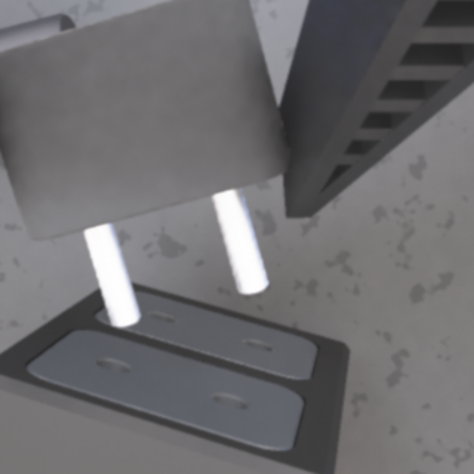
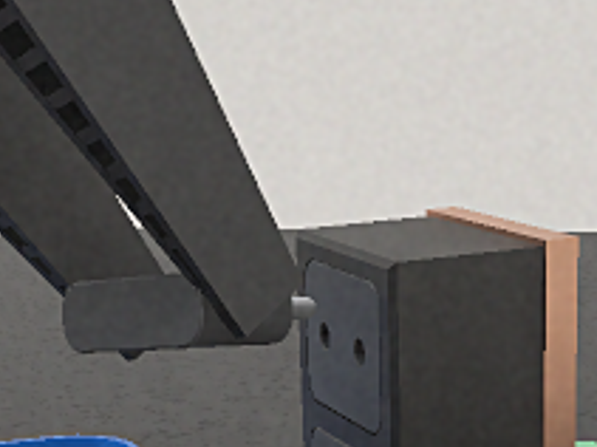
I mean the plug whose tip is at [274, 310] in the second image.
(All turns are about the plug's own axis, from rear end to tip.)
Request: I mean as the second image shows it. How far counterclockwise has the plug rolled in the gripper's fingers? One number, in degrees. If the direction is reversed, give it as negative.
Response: -4.7

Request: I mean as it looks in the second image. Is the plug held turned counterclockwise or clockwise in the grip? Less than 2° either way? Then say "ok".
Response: Clockwise

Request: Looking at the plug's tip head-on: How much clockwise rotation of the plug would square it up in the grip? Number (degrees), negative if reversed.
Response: 4.7
